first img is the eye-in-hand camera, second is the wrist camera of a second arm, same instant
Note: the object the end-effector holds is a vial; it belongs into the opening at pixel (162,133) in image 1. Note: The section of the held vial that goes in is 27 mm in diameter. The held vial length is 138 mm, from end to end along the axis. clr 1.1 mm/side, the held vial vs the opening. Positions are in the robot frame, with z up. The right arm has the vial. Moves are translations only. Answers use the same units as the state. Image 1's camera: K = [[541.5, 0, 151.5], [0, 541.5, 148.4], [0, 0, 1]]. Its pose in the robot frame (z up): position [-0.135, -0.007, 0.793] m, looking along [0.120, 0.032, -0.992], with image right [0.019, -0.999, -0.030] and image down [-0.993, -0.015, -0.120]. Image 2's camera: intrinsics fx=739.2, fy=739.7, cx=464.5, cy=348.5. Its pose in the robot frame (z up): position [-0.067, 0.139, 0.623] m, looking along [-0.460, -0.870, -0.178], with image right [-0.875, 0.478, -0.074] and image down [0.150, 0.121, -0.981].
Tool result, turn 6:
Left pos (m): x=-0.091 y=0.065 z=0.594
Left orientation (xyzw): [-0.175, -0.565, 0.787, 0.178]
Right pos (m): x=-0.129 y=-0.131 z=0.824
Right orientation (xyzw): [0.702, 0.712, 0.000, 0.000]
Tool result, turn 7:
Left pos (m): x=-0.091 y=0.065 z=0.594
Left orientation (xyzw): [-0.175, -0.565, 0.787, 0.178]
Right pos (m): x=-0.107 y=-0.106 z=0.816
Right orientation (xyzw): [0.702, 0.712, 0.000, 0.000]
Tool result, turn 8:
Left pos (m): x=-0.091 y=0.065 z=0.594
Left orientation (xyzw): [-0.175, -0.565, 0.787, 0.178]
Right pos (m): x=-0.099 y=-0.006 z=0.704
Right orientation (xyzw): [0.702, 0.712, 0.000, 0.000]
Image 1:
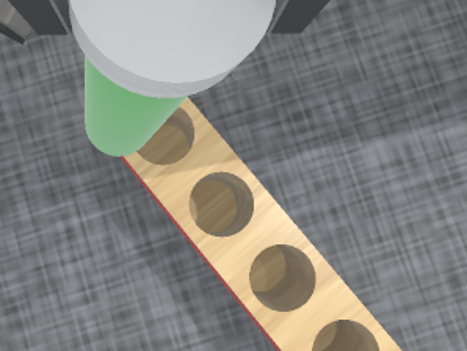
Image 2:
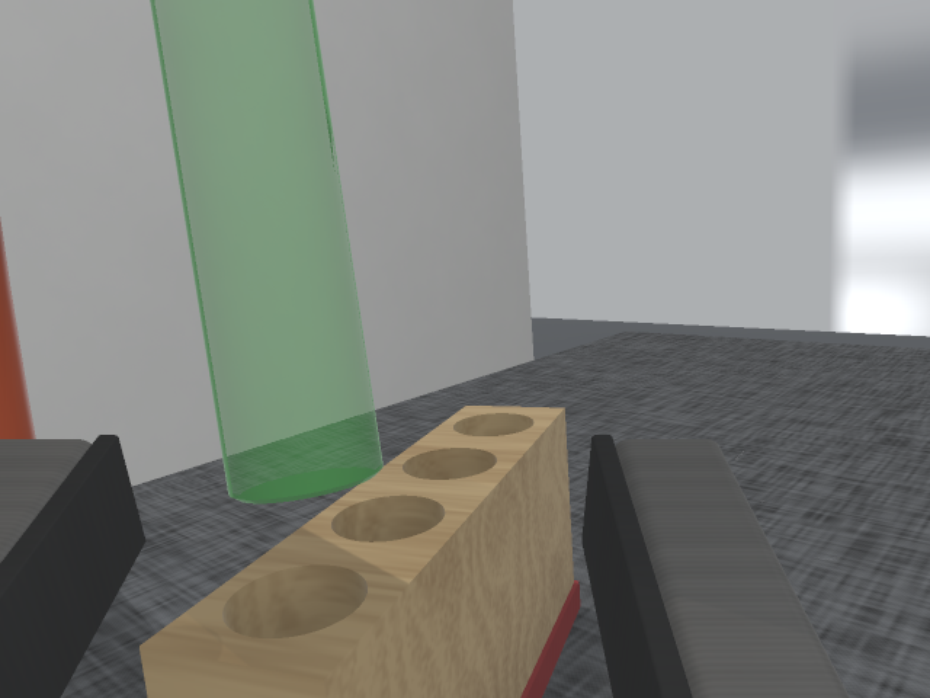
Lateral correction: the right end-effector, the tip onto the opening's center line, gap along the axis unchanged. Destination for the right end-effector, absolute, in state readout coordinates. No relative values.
x=-0.098 y=-0.023 z=0.704

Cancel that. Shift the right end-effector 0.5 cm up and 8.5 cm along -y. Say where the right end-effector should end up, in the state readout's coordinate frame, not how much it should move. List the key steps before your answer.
Now at x=-0.099 y=-0.006 z=0.704
Move by x=0.000 y=-0.085 z=0.005
x: -0.099 + 0.000 = -0.099
y: -0.006 - 0.085 = -0.091
z: 0.704 + 0.005 = 0.709
Answer: x=-0.099 y=-0.091 z=0.709
